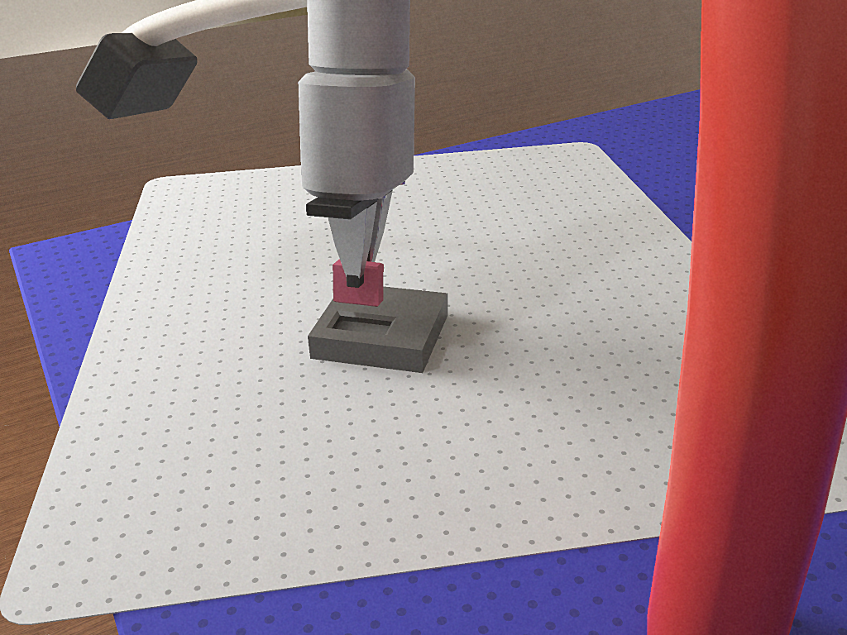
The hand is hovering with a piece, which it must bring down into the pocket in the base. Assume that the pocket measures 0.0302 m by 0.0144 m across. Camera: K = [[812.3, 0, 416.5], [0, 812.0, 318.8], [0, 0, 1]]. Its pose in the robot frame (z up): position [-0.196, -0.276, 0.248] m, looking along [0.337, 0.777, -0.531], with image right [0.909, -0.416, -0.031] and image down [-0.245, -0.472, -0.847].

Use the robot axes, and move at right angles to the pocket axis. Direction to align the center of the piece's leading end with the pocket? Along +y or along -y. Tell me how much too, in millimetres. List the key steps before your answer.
Move right ≈ 0.8 mm, along [0.95, -0.32, 0.00]
Move to the far side ≈ -0.2 mm, along [0.32, 0.95, 0.00]
y: 0.8 × -0.32 + -0.2 × 0.95 = -0.4 mm
Final answer: -y, 0.4 mm

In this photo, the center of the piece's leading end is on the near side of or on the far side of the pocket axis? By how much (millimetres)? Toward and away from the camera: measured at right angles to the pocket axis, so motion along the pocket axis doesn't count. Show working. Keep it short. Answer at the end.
Leading end at [358, 302], pocket at [361, 322]
Gap along the axis ≈ 12.6 mm
Pushed straight in, it lands at [360, 322]
Its miss has a component of 0.2 px to the far side
Scale that way ≈ 0.98 px/mm
Offset = 0.2 / 0.98 = 0.2 mm
Final answer: far side, 0.2 mm

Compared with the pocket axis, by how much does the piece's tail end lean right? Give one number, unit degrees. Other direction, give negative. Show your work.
Leading end at [358, 302]
10 mm back along its center line: [358, 284]
If it were straight, that would be at [357, 285]
The difference has a component of 1.3 px right
At about 1.9 px/mm, that's 1.3 / 1.9 = 0.7 mm
Its tail end leans asin(0.7 / 10) = 4° that way, so its leading end points left
Final answer: 4

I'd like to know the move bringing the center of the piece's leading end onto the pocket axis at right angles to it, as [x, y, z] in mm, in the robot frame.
[0.7, -0.5, 0.0]

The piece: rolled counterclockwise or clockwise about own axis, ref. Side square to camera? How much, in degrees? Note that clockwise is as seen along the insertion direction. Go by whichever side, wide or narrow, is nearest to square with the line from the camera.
clockwise, 19°

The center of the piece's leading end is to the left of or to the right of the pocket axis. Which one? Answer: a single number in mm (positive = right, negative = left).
-0.8

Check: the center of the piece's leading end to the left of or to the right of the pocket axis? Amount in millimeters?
left, 0.8 mm

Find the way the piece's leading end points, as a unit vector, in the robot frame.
[-0.12, -0.15, -0.98]

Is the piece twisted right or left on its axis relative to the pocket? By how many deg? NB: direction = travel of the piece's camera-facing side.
0°

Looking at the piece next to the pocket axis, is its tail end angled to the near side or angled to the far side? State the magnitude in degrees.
far side, 11°

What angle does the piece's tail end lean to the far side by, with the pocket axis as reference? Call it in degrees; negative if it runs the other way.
11

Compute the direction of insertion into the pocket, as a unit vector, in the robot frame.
[0.00, 0.00, -1.00]

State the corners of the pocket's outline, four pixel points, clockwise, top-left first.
[339, 312], [392, 318], [384, 332], [330, 326]

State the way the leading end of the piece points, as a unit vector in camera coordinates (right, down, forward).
[-0.02, 0.93, 0.36]

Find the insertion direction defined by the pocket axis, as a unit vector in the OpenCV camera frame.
[0.03, 0.85, 0.53]

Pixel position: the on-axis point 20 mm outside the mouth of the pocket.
[359, 290]

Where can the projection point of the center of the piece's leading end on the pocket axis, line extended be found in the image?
[360, 302]
